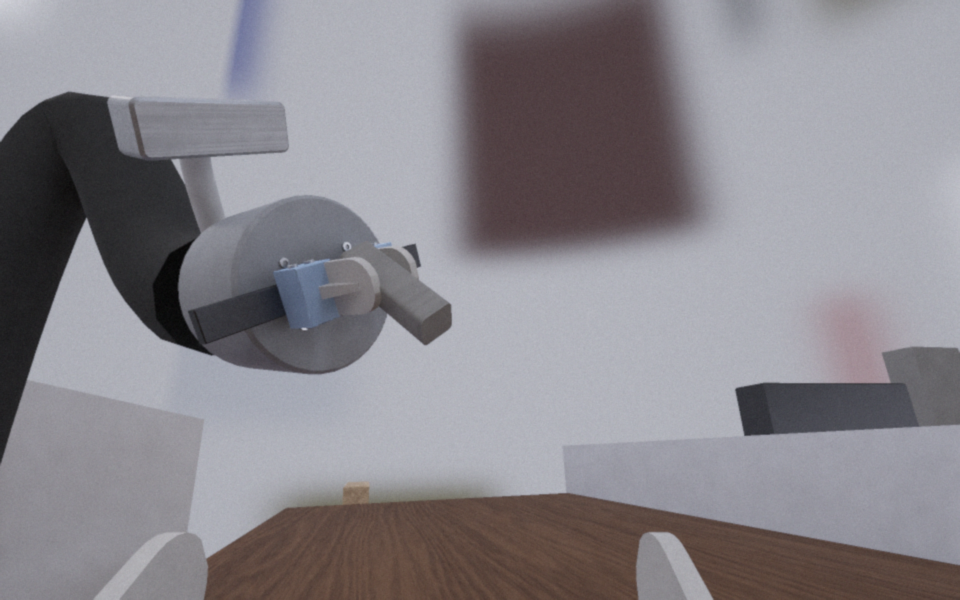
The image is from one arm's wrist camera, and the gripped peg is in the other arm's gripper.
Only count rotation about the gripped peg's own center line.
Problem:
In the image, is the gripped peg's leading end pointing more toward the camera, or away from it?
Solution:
Toward

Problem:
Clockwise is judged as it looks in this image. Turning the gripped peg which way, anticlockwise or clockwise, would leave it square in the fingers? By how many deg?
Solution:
Clockwise, 19°
